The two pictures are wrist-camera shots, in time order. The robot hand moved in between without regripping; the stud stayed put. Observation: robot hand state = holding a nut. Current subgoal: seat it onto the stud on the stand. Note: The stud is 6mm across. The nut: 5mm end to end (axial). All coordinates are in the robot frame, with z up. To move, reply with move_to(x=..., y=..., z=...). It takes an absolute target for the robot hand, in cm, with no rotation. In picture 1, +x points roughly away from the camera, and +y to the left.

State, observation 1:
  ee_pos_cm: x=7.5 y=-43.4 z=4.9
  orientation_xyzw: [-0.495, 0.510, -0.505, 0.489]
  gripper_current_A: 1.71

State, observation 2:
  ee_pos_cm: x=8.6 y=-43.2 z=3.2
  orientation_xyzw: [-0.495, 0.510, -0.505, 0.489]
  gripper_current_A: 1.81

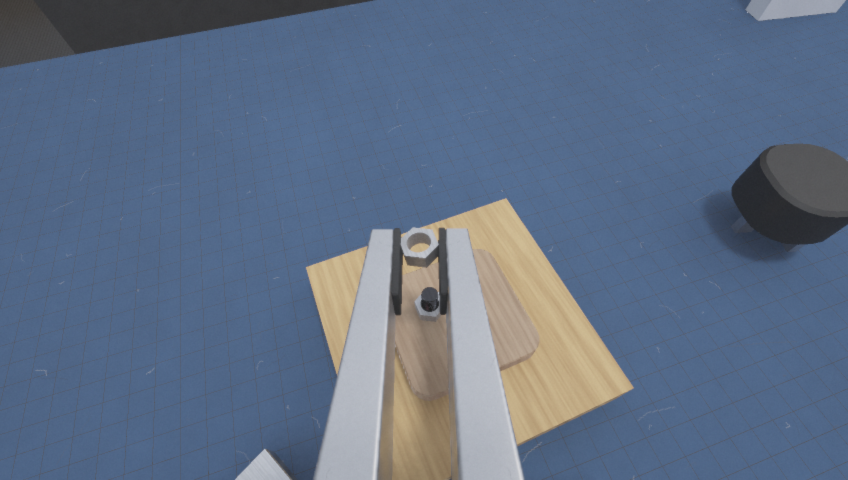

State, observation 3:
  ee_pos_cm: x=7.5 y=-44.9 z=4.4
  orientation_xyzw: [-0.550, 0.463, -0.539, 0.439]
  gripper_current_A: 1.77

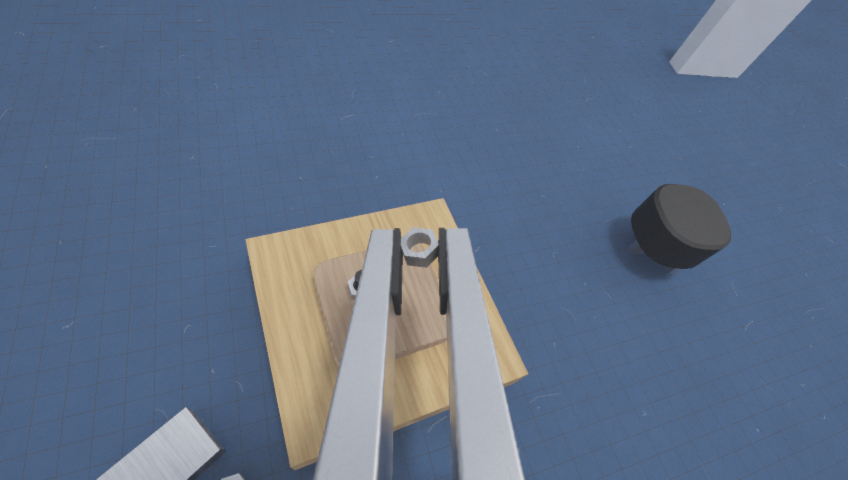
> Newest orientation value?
[-0.550, 0.463, -0.539, 0.439]
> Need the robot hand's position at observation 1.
x=7.5 y=-43.4 z=4.9
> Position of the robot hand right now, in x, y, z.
x=7.5 y=-44.9 z=4.4
